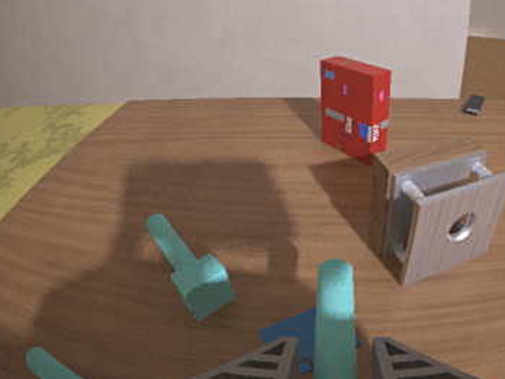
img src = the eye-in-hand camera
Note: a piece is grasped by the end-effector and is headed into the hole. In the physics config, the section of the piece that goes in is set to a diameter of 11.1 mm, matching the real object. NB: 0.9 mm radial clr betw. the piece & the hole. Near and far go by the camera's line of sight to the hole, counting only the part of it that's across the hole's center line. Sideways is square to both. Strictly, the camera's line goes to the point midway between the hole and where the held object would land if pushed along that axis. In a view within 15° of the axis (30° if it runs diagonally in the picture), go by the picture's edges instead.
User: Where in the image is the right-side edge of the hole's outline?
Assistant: [475, 217]

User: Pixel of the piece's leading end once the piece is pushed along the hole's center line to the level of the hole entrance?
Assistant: [330, 257]

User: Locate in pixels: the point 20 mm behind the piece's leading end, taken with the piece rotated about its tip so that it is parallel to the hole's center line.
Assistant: [358, 315]

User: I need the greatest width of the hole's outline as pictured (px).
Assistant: 32

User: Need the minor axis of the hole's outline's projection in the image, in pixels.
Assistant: 15

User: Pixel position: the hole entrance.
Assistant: [462, 227]

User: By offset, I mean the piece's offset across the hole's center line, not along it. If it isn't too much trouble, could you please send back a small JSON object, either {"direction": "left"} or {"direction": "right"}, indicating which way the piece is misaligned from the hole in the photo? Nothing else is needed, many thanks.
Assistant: {"direction": "left"}

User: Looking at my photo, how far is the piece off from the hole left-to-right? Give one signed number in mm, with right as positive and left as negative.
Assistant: -45.8 mm

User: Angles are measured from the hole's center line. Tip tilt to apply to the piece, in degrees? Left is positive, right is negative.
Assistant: +17.4°

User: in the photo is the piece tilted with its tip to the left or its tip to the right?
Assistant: right

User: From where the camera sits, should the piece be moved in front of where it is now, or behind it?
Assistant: behind

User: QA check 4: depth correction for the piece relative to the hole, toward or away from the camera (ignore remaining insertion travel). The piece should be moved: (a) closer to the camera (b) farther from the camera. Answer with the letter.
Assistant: b

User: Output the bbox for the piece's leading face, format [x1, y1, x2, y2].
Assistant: [321, 258, 349, 275]

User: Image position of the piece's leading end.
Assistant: [335, 267]

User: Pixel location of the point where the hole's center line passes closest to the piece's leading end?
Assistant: [469, 234]

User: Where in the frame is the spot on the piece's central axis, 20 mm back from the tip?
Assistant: [335, 319]
